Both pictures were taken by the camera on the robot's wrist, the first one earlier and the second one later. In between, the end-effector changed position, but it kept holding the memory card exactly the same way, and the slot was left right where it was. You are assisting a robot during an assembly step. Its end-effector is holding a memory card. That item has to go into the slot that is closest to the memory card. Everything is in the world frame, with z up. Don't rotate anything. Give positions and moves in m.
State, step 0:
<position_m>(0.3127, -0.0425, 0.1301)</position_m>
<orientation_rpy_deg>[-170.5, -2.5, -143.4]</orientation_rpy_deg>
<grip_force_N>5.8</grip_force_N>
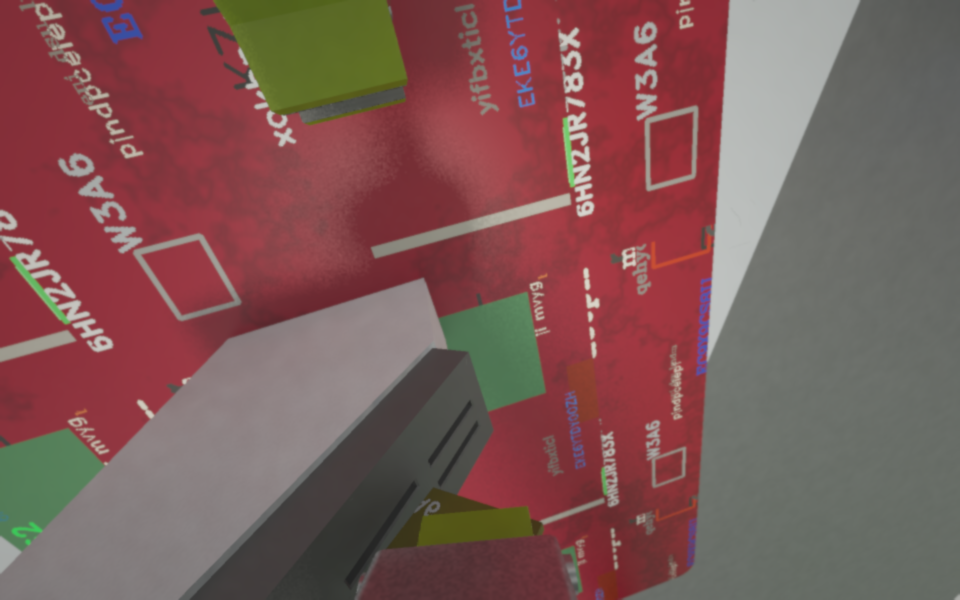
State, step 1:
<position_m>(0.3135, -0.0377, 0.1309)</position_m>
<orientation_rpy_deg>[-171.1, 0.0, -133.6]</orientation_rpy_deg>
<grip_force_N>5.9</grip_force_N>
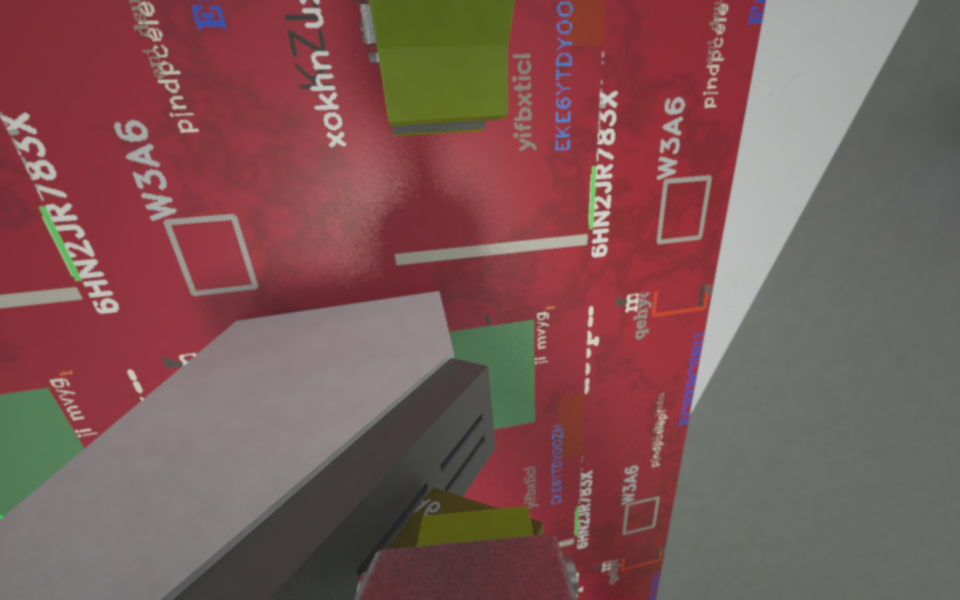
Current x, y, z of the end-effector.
(0.3135, -0.0377, 0.1309)
